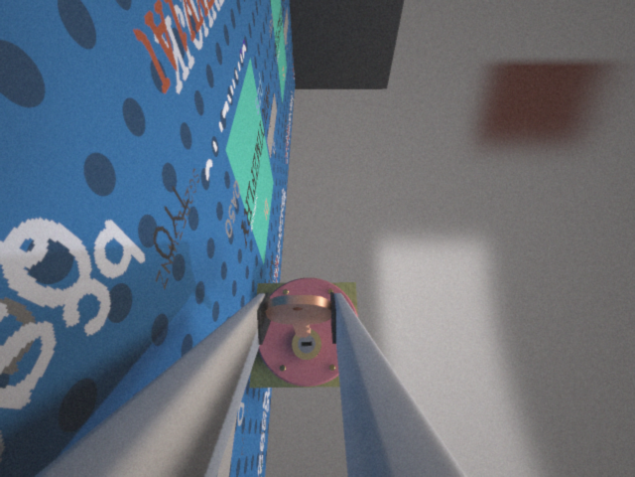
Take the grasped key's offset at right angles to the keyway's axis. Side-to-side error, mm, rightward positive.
2.0 mm

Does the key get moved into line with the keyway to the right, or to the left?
left

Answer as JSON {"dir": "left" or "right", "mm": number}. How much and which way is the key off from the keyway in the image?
{"dir": "right", "mm": 2.0}

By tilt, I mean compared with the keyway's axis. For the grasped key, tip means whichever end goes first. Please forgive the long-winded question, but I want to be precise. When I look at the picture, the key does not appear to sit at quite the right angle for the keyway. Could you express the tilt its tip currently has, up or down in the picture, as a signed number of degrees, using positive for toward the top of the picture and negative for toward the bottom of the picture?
-9°

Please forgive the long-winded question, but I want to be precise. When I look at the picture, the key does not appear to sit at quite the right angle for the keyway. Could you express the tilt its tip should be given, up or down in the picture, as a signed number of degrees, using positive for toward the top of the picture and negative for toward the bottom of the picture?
+9°
